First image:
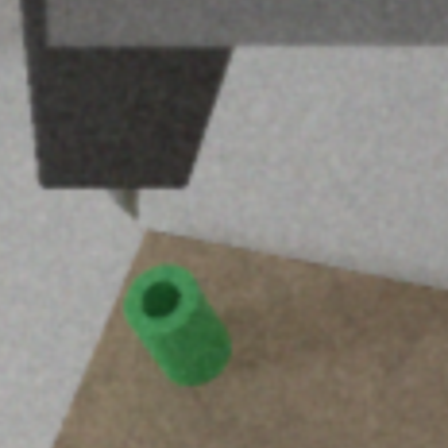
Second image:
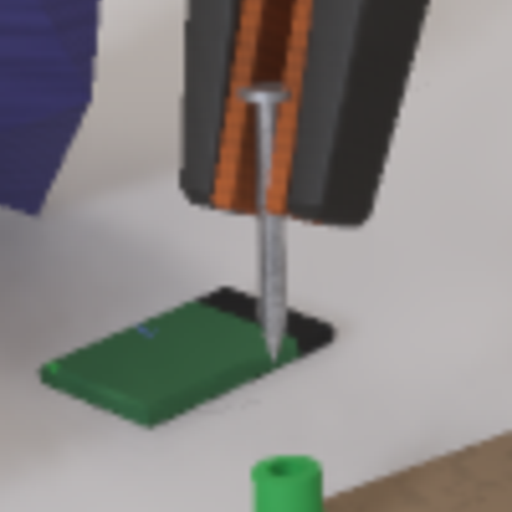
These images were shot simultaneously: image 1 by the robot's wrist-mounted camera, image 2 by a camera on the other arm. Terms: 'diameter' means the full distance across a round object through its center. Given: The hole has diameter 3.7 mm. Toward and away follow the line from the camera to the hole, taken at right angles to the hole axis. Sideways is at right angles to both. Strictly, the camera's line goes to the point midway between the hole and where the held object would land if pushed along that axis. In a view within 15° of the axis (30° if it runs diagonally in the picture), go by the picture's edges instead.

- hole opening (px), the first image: (160, 299)
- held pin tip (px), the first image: (135, 217)
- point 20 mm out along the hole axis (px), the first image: (75, 172)
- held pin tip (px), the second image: (274, 360)
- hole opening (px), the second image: (286, 468)
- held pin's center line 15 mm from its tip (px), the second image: (270, 206)
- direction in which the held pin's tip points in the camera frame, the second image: [0.02, 0.99, 0.12]
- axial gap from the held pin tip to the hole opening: 10 mm
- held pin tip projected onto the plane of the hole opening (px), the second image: (280, 460)
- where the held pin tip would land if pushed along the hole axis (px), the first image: (176, 281)

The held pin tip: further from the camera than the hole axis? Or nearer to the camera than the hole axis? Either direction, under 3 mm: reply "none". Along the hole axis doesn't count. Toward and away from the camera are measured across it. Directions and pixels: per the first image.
none

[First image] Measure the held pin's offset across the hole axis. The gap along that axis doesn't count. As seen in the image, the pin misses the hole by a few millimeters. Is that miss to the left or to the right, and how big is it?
To the right, 2 mm

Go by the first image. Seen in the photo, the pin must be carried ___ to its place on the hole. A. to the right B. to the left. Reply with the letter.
B

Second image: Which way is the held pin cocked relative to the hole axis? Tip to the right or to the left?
left
